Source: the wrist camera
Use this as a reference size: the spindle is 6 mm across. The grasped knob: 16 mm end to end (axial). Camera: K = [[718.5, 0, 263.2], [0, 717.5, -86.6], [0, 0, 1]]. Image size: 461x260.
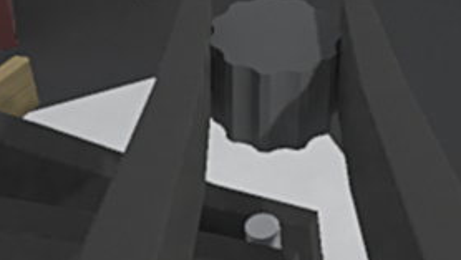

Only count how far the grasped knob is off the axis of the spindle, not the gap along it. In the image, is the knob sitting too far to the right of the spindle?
Yes

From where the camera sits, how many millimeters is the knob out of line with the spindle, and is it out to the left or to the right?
3.8 mm, to the right

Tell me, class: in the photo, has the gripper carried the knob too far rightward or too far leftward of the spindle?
It has carried it too far rightward.

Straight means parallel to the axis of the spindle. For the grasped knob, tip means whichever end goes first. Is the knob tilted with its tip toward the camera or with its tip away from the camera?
It's tilted 8° with its tip away from the camera.

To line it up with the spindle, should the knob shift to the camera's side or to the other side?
the camera's side

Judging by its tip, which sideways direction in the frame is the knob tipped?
Left

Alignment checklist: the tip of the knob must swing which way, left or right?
right

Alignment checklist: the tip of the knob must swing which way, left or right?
right
